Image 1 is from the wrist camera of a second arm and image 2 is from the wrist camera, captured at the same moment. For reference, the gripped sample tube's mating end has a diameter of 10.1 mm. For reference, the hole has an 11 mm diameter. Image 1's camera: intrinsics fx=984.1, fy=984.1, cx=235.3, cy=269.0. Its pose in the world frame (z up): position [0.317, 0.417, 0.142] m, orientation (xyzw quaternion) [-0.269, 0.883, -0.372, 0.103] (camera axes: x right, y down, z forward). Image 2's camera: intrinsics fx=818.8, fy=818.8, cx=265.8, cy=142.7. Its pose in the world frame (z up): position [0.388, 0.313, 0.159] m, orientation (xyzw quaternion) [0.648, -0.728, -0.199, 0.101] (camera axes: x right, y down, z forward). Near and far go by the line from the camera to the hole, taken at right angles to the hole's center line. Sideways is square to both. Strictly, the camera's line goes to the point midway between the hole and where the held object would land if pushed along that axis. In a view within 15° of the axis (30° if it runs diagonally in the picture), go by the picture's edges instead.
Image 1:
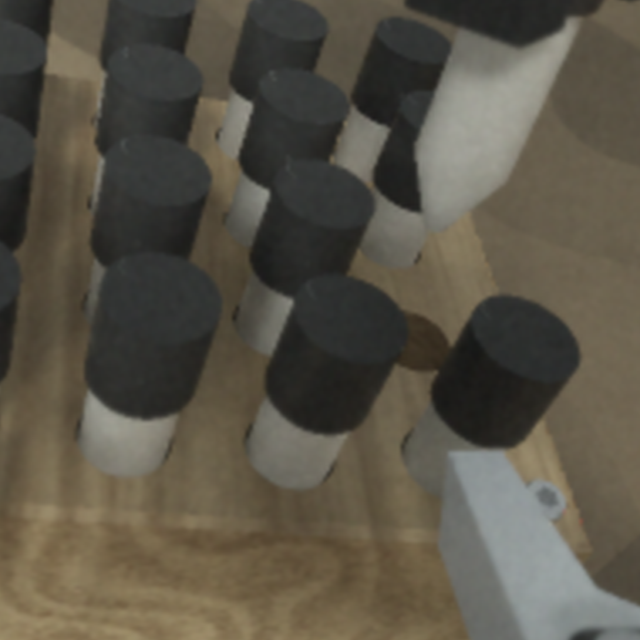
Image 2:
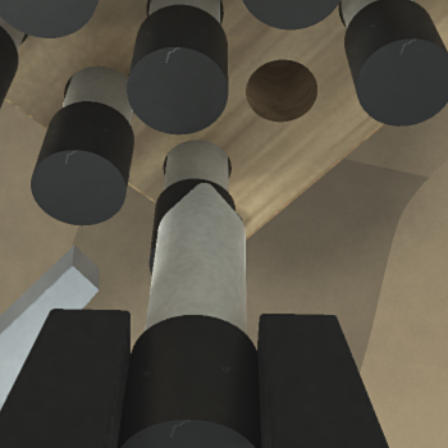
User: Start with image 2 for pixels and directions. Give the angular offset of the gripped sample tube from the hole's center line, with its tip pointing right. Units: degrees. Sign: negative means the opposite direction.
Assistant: 1
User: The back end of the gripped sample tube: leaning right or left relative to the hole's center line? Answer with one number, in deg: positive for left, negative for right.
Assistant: 1
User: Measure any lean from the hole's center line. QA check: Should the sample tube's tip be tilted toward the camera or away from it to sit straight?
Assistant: The tip should be tilted 3° toward the camera.
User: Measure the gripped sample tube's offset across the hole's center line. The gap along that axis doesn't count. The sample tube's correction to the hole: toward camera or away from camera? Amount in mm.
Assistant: Away from camera, 1.3 mm.
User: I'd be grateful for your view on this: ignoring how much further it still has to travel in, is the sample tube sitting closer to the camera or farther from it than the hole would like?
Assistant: closer
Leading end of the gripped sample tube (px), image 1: (434, 225)
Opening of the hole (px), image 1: (412, 340)
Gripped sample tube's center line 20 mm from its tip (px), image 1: (500, 68)
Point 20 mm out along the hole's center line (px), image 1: (470, 232)
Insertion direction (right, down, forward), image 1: [-0.23, 0.70, 0.67]
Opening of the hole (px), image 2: (281, 91)
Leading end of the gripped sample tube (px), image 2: (204, 191)
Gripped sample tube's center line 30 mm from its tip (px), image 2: (194, 371)
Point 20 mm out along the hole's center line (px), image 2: (290, 167)
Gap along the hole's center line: 26.1 mm
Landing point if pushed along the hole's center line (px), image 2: (207, 87)
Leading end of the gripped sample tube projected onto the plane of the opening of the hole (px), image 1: (359, 375)
